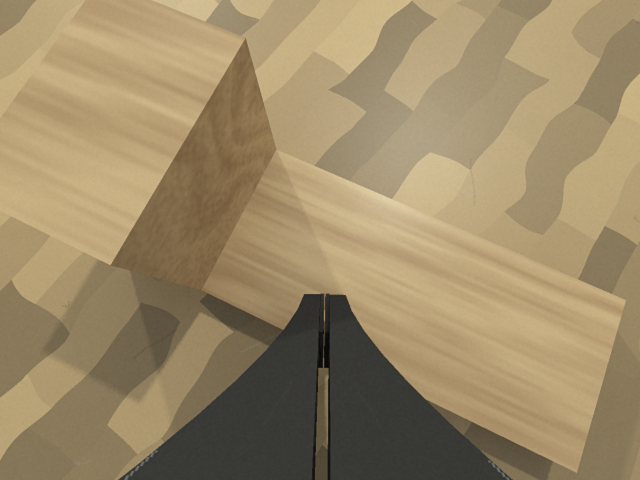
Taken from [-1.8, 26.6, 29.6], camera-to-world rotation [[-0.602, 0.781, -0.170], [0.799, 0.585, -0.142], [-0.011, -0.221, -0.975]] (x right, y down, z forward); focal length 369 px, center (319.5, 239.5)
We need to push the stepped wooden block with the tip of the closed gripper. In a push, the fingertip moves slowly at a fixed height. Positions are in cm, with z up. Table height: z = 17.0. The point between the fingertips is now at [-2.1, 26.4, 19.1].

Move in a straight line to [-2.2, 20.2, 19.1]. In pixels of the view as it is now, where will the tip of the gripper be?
[162, 185]

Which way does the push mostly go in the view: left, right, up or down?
left

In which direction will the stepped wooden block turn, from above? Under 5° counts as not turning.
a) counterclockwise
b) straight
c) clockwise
c

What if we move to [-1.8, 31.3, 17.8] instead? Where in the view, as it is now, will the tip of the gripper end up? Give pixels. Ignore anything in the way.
[452, 422]
